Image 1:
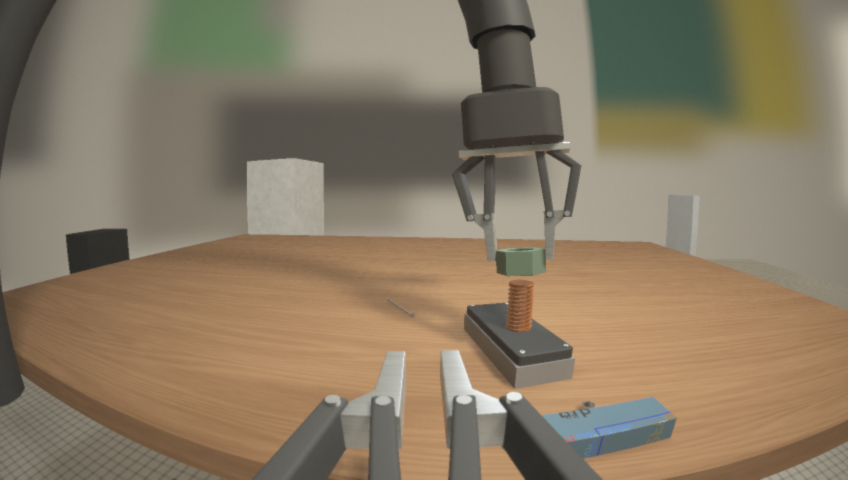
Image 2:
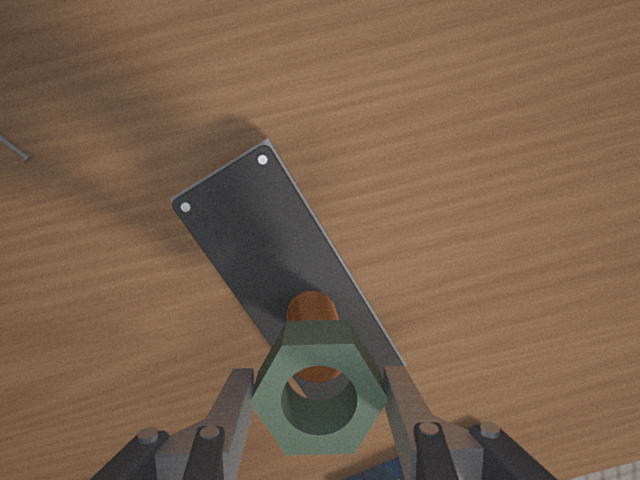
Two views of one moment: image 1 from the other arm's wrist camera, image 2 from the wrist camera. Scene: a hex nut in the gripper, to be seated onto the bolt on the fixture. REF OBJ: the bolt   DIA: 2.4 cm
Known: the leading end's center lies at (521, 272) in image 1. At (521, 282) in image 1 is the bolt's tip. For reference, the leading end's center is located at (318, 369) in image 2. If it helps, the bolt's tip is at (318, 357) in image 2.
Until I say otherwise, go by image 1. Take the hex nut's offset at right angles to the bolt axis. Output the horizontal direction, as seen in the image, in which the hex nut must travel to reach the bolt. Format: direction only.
right
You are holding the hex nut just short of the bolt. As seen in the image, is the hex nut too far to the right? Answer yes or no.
No
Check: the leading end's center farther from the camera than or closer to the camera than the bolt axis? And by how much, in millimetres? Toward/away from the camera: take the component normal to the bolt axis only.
0 mm
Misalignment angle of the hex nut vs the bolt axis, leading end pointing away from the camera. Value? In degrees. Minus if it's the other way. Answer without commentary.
-3.7
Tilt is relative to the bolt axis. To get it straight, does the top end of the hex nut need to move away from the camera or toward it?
Toward
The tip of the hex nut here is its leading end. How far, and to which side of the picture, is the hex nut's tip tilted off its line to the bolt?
4.4° to the right
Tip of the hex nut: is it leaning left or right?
Right.
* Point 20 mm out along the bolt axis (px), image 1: (522, 260)
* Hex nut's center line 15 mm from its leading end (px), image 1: (520, 255)
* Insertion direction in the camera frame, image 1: [0.00, 0.99, 0.13]
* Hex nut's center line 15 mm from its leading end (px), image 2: (319, 391)
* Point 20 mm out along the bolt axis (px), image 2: (324, 387)
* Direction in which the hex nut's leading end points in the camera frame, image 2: [-0.01, -0.19, 0.98]
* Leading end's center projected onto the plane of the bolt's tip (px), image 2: (316, 357)
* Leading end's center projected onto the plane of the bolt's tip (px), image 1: (520, 282)
